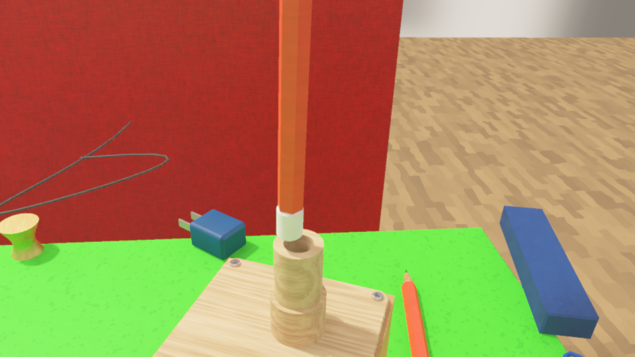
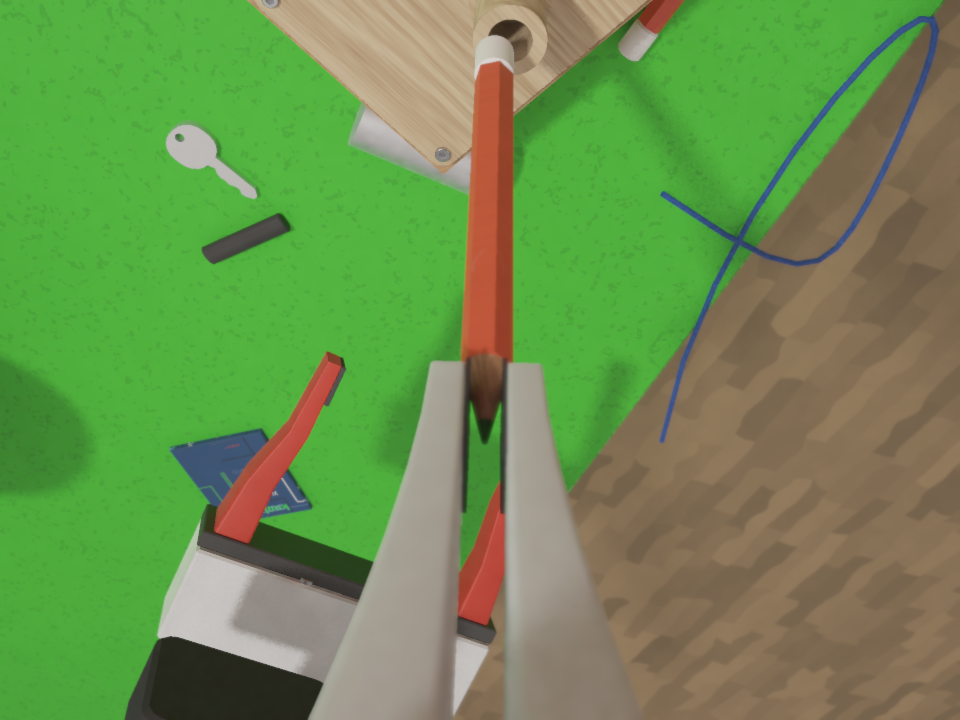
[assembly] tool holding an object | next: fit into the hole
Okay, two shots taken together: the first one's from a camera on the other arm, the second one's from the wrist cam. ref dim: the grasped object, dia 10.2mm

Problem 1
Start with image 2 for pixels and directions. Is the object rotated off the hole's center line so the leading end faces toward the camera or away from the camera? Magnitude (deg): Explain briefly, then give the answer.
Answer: Leading end at [494, 51]
50 mm back along its center line: [491, 160]
If it were straight, that would be at [492, 149]
The difference has a component of 11.5 px away from the camera
At about 3.78 px/mm, that's 11.5 / 3.78 = 3.0 mm
Its tail end leans asin(3.0 / 50) = 3° that way, so its leading end points toward the camera
Answer: 3° toward
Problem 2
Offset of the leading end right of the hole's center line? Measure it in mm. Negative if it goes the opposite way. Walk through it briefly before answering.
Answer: Leading end at [494, 51], hole at [510, 41]
Gap along the axis ≈ 5.8 mm
Pushed straight in, it lands at [494, 41]
Its miss has a component of 15.1 px left
Scale that way ≈ 3.68 px/mm
Offset = 15.1 / 3.68 = 4.1 mm
Answer: -4.1
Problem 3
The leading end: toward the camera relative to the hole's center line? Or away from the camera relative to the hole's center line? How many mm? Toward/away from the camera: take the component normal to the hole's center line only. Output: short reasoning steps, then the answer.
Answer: Image 2: leading end at [494, 51], hole at [510, 41]
Image 1: leading end at [289, 234], hole at [298, 243]
Let g be the gap along the axis, d the offset away from image 2's camera, and s the offset to the right in image 2
s ≈ -4.1 mm
In image 2 it looks 2.5 mm out along the axis: 0.42 g + 0.91 d + 0.02 s = 2.5
In image 1 it looks 3.4 mm out along the axis: 0.8 g - 0.53 d + 0.27 s = 3.4
Solving: g = 5.8 mm, d = 0.2 mm
Answer: 0.2 mm away
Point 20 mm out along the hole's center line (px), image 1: [298, 200]
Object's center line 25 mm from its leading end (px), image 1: [290, 180]
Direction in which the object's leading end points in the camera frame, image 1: [-0.05, 0.85, 0.53]
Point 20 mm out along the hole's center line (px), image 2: [510, 75]
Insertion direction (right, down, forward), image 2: [0.02, -0.68, 0.73]
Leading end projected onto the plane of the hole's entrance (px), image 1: [289, 246]
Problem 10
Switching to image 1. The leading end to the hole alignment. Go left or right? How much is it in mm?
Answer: 3.6 mm right
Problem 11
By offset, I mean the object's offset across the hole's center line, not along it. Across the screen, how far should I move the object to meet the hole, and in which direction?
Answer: 3.6 mm to the right
